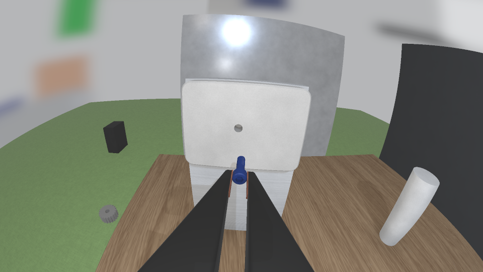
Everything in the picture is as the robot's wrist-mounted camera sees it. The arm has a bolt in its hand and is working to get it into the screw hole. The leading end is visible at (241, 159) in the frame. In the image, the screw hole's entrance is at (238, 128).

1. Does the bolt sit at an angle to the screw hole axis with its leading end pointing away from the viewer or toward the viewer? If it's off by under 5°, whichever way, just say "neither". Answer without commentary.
neither
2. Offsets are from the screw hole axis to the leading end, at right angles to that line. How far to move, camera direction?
15 mm toward the camera.
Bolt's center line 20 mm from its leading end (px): (239, 175)
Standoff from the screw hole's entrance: 24 mm
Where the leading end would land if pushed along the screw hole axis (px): (242, 145)
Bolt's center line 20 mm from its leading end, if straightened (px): (239, 174)
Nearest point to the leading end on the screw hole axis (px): (236, 139)
